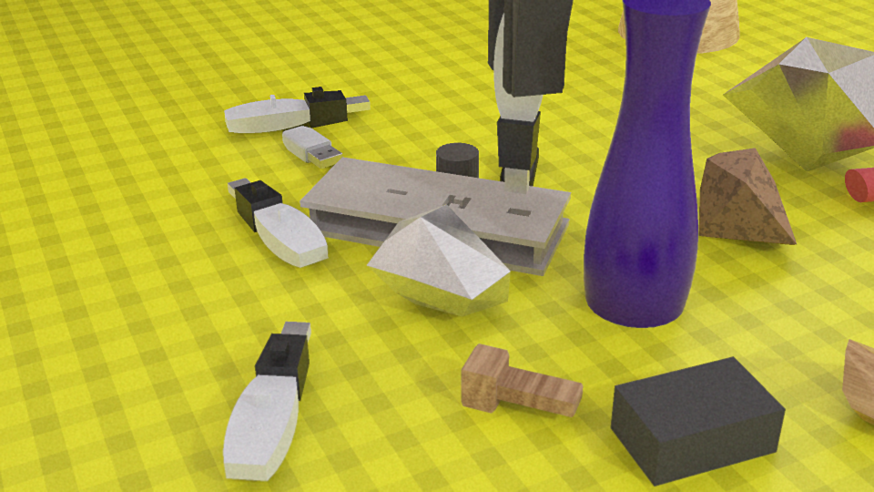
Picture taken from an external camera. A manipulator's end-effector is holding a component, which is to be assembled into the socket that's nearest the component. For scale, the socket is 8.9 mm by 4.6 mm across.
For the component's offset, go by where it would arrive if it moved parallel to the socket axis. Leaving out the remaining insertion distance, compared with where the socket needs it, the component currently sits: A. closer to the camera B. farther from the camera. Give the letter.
A
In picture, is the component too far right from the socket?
No
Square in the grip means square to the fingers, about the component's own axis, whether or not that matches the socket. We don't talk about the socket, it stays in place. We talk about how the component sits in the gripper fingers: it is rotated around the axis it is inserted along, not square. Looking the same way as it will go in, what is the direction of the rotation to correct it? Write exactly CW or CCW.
CCW
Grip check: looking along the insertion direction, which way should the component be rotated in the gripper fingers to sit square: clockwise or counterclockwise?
Counterclockwise
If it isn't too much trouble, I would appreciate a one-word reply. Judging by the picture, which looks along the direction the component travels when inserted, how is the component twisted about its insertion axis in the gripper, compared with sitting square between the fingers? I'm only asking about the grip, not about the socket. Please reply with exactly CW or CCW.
CW
